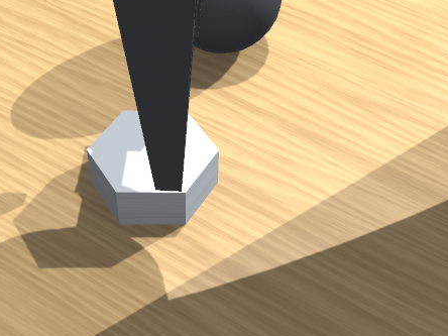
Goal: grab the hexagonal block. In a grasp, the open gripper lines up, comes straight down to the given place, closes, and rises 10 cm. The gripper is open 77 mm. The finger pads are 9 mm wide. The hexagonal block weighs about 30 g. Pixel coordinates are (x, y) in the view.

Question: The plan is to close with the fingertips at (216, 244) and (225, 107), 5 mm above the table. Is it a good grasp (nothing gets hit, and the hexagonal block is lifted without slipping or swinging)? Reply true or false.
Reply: false
